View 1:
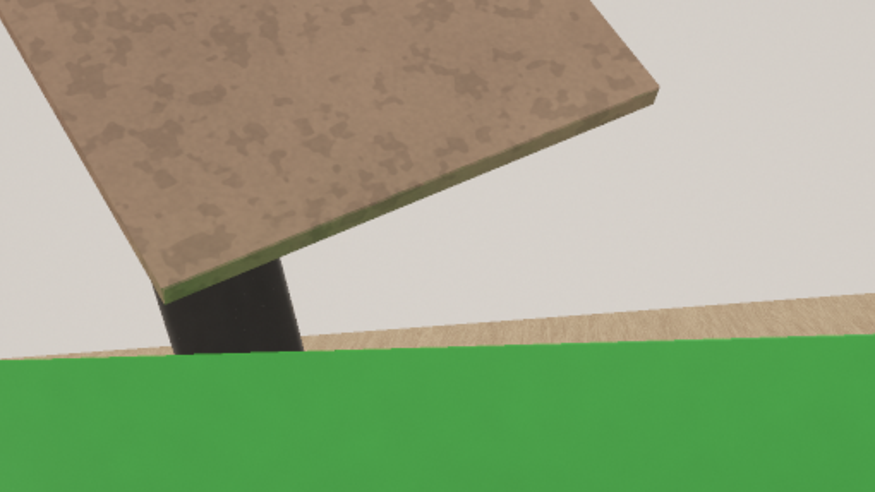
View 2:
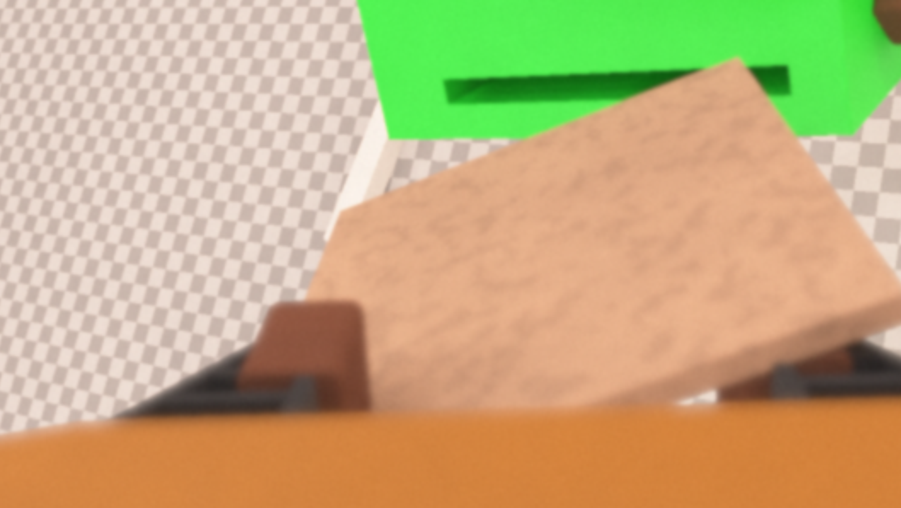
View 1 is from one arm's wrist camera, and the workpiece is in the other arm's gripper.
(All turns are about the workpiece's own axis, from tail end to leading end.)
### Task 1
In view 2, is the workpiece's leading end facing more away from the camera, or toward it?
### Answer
Away
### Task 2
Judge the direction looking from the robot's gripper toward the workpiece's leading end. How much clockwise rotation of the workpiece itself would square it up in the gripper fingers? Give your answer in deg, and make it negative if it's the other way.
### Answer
20
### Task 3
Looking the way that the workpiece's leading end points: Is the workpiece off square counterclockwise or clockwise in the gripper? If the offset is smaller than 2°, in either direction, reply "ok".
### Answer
Counterclockwise
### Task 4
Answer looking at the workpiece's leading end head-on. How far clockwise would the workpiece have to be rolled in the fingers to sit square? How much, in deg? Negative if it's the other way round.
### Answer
-20
